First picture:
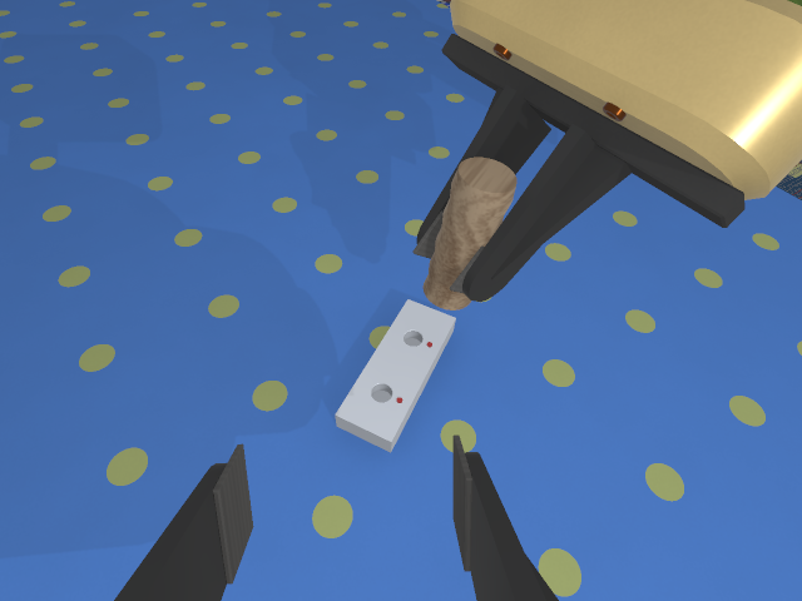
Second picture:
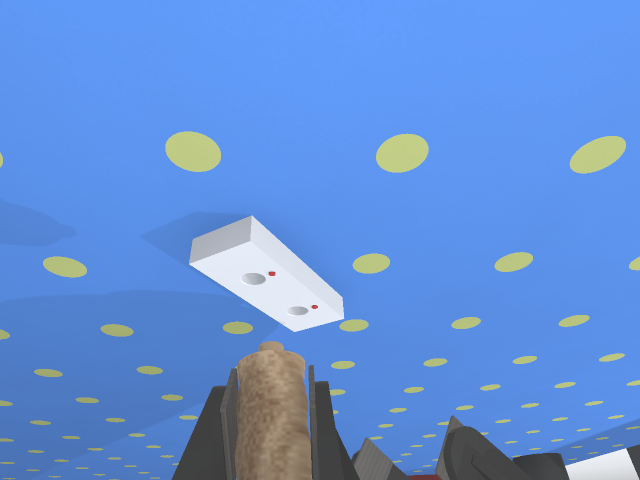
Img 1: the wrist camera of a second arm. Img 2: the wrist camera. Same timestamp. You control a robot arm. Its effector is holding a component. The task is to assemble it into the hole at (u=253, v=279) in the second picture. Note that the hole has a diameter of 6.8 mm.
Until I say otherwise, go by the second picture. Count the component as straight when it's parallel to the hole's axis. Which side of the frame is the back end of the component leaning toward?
Right
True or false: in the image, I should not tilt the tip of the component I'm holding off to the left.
True
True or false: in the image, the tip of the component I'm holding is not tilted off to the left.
False
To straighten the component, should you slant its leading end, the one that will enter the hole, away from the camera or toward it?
toward
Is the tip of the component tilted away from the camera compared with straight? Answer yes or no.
yes
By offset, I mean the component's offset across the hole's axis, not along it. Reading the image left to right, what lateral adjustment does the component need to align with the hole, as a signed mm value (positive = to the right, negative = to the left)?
-5.2 mm
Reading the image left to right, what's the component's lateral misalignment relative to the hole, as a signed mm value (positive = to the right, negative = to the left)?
+5.2 mm
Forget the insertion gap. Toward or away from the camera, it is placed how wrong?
Too much toward the camera
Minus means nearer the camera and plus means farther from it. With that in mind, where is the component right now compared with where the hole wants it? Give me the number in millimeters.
-7.0 mm
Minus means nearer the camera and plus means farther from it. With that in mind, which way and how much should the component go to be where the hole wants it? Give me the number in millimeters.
+7.0 mm
